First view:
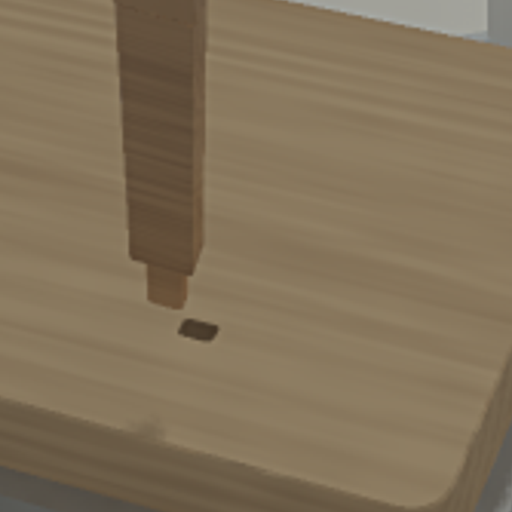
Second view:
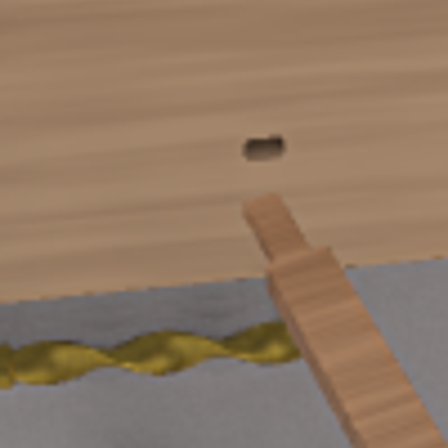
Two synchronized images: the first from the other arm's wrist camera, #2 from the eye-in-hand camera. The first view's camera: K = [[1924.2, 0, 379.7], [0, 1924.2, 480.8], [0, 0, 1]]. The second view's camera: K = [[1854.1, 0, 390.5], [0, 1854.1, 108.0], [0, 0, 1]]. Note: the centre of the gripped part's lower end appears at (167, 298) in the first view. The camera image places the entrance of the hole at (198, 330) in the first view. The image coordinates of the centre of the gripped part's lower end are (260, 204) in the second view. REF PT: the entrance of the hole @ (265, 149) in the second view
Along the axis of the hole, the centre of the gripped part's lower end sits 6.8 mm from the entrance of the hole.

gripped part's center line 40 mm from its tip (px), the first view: (162, 69)

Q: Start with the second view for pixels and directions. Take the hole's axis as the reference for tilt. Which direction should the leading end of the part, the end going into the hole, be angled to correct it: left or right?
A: right

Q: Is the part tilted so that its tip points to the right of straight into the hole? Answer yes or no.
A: no
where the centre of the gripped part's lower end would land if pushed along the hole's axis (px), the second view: (251, 171)

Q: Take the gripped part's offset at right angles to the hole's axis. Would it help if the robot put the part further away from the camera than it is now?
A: No

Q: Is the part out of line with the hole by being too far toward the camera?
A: No
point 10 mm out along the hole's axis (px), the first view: (186, 262)
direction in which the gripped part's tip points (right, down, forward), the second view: [-0.40, -0.57, 0.72]
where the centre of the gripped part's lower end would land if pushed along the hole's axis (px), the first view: (176, 343)
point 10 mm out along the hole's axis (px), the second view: (280, 197)

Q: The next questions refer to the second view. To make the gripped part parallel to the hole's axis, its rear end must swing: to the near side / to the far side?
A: near side

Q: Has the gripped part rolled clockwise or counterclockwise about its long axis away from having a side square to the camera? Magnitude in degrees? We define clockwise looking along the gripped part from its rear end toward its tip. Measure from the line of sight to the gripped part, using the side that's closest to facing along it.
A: Can't tell exactly from this view: somewhere between 45° clockwise and 14° clockwise. A closer look or another angle would help.
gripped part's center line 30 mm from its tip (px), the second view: (386, 422)

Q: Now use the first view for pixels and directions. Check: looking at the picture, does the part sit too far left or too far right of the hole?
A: Too far left
